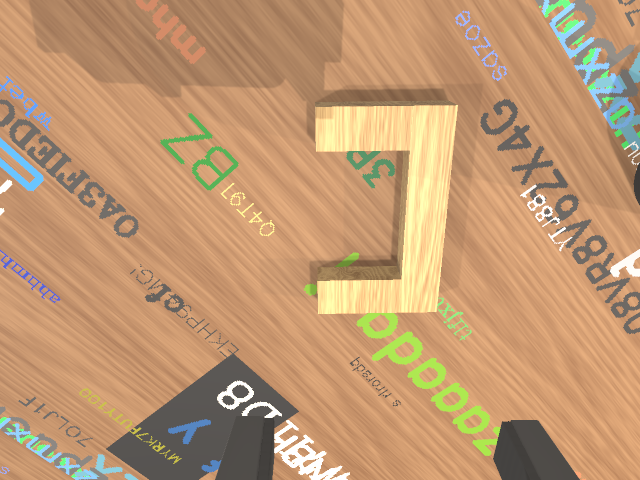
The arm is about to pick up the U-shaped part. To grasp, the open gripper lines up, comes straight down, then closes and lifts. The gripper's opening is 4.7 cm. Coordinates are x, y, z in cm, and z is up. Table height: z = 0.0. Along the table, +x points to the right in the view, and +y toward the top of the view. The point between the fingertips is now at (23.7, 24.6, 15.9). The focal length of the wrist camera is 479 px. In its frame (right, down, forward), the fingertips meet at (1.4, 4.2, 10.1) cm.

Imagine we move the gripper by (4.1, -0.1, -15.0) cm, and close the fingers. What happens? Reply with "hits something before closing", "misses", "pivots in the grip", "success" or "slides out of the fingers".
success
